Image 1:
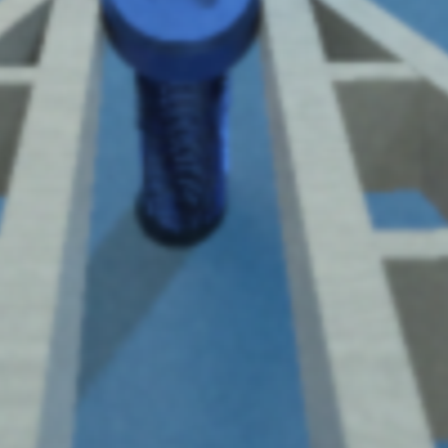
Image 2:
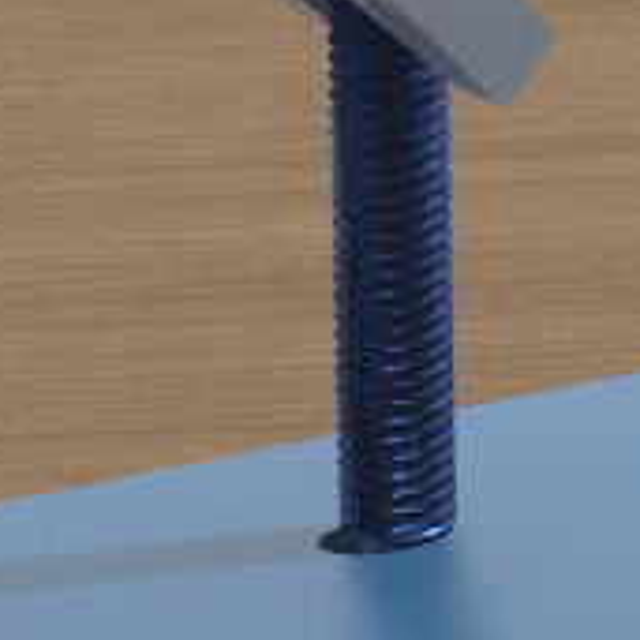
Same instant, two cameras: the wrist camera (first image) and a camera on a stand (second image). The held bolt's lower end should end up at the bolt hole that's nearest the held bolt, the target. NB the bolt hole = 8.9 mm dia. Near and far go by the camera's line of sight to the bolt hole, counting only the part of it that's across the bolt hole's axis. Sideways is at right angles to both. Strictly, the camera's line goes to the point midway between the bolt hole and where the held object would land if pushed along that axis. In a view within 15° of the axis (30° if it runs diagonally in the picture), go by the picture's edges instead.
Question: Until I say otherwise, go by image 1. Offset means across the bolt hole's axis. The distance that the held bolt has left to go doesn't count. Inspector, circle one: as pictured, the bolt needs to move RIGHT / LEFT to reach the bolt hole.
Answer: Left
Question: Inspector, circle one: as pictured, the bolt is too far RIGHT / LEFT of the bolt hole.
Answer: Right
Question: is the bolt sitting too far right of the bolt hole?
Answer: yes
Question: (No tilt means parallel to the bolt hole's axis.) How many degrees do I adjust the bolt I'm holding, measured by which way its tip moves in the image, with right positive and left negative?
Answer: 9°
